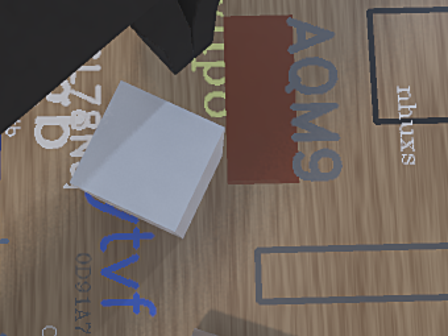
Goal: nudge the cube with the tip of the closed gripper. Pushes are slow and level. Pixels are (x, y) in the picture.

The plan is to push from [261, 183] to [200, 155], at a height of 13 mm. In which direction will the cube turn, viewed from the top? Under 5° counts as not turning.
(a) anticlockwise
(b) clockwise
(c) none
a
